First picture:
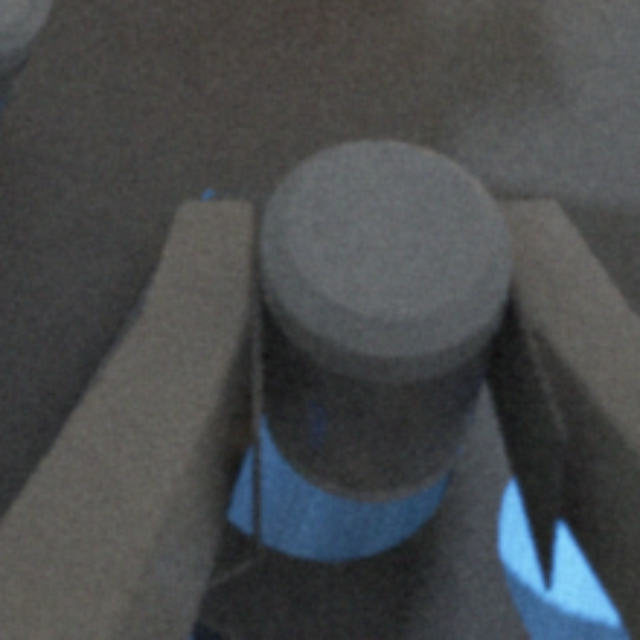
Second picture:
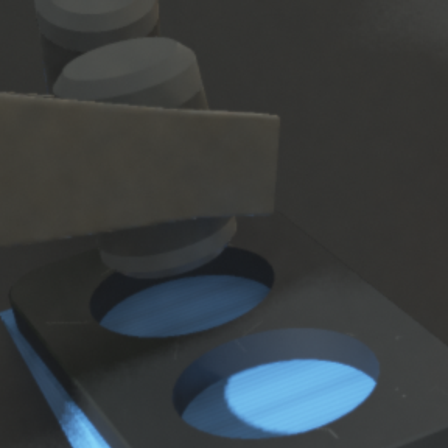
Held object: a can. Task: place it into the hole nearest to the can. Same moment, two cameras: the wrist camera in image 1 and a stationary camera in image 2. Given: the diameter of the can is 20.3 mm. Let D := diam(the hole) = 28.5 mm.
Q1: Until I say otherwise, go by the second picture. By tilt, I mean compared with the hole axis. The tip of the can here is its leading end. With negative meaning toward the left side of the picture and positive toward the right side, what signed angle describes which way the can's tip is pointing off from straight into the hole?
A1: +3.1°
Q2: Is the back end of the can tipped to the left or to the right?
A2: left
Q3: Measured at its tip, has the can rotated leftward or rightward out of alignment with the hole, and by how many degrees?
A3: Rightward, 3.1°
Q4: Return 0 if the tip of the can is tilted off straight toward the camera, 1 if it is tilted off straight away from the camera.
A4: 0
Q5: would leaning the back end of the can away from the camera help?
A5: no
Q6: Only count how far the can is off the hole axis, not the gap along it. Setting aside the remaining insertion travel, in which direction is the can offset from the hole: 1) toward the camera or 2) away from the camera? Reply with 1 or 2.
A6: 1
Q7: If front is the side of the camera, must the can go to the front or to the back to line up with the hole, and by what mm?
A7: To the back, 4.4 mm.
